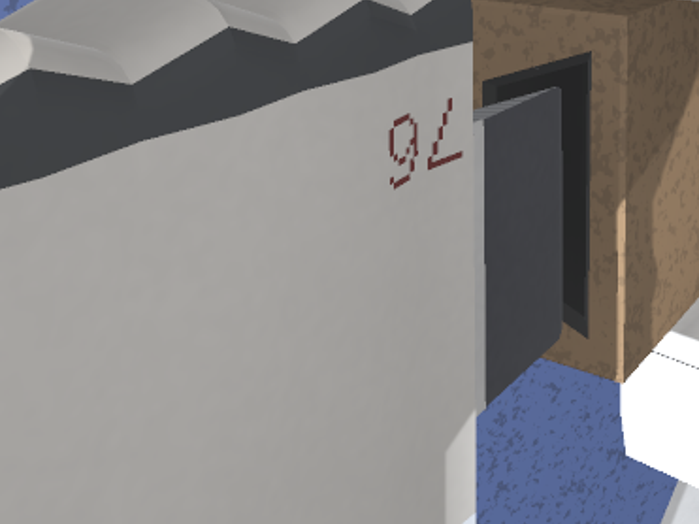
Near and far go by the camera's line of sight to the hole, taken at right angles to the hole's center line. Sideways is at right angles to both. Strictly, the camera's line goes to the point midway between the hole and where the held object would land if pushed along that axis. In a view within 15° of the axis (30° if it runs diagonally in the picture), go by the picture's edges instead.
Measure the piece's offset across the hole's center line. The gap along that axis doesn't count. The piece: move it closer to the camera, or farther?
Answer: Farther

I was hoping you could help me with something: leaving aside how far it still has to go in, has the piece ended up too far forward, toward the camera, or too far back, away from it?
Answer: forward

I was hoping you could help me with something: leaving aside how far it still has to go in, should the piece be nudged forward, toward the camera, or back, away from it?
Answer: back
